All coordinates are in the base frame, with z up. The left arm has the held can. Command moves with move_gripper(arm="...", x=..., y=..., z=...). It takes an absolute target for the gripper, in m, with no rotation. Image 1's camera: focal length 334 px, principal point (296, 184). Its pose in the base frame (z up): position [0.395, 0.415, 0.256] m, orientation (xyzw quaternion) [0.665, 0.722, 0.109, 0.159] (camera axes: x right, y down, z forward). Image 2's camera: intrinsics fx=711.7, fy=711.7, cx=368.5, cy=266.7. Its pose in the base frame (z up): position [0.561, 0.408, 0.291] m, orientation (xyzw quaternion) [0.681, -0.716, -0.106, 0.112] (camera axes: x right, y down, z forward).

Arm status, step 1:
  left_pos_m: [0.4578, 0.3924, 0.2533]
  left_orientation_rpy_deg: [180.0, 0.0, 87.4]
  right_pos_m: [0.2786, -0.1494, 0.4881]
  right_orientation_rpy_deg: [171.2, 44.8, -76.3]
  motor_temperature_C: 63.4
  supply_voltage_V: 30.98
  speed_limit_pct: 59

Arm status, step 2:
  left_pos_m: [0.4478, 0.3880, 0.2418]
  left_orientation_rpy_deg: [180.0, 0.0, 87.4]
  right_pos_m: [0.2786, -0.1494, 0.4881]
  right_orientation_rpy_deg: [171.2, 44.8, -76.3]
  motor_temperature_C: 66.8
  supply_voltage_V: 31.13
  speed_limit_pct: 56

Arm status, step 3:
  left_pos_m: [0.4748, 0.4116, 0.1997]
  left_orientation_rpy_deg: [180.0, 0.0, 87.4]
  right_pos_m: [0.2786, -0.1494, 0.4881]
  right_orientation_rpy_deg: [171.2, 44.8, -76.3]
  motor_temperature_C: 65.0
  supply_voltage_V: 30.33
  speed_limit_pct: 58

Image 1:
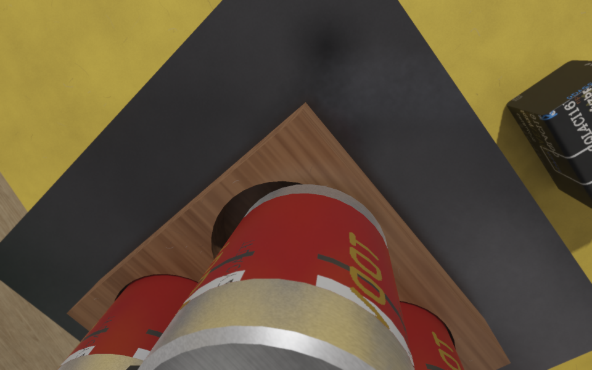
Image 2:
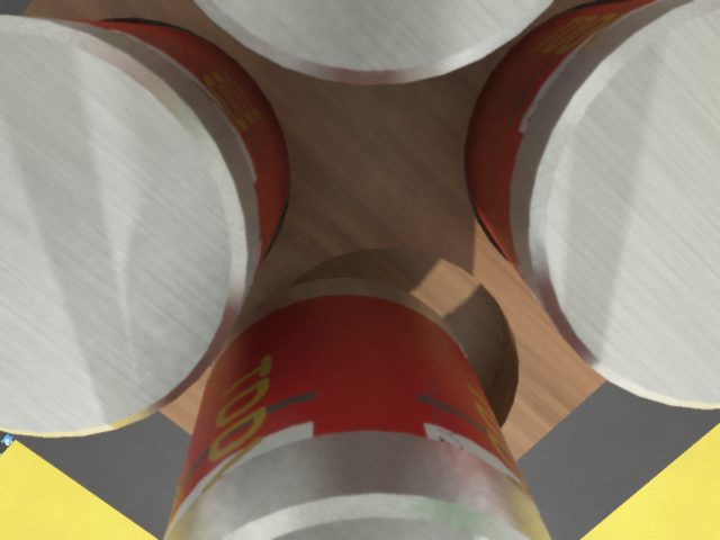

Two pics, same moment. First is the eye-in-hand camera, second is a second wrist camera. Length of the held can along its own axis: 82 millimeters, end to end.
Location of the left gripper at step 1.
[0.4578, 0.3924, 0.2533]
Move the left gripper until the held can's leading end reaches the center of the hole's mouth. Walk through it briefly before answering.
Now at [0.4748, 0.4116, 0.1997]
Move by [0.0030, -0.0113, -0.0044]
x: 0.4748 + 0.0030 = 0.4778
y: 0.4116 - 0.0113 = 0.4003
z: 0.1997 - 0.0044 = 0.1953
So: move_gripper(arm="left", x=0.4778, y=0.4003, z=0.1953)
